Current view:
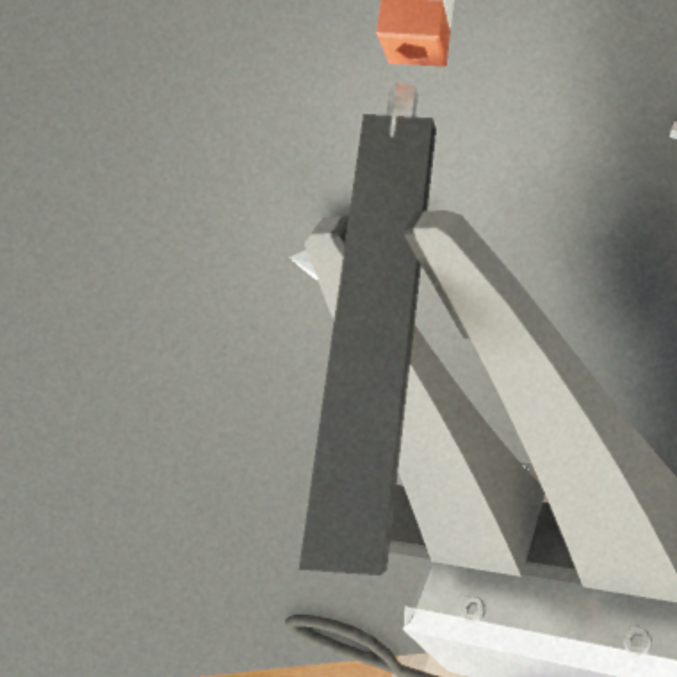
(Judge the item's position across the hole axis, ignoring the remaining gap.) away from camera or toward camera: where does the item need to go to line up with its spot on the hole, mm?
toward camera, 1 mm
